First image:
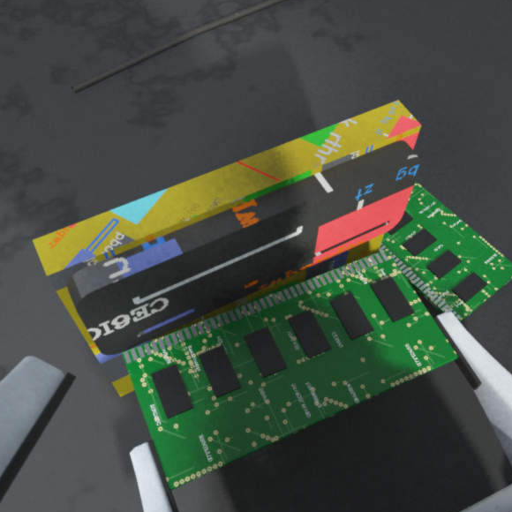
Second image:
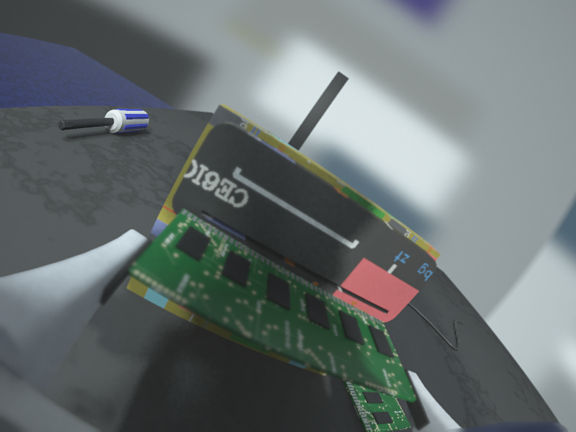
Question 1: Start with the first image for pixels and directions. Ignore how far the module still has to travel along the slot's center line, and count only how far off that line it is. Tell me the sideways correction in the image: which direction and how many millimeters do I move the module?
Right, 6 mm

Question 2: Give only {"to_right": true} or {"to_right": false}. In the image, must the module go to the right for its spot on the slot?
{"to_right": true}

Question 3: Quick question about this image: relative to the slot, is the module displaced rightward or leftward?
It's displaced leftward.

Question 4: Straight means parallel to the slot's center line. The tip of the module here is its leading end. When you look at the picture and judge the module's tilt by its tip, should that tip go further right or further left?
The tip should go further left.

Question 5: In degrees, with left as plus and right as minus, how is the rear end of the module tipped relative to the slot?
+3°
